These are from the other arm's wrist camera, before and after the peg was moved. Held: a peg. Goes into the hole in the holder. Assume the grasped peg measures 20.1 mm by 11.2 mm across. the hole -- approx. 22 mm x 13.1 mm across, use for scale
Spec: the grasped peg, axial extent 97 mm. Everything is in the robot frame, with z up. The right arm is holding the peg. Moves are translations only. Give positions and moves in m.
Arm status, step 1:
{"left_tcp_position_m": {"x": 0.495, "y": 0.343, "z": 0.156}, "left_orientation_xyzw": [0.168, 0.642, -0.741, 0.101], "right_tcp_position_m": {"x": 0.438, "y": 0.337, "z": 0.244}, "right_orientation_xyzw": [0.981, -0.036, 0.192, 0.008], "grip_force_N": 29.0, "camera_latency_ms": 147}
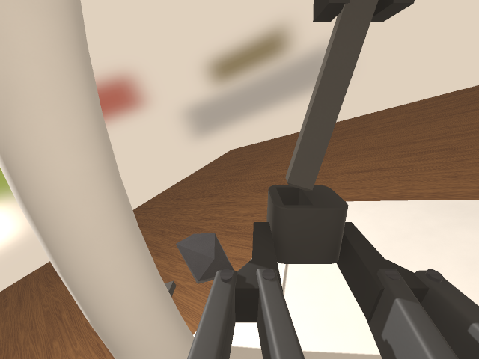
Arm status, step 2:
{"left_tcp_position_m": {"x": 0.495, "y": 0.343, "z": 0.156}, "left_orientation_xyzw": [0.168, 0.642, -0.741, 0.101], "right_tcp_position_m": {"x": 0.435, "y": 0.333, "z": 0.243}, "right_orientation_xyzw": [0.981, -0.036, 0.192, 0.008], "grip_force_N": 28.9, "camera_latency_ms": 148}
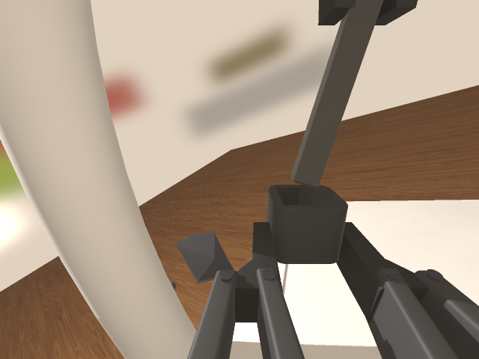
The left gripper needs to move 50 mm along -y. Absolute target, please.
{"x": 0.495, "y": 0.293, "z": 0.156}
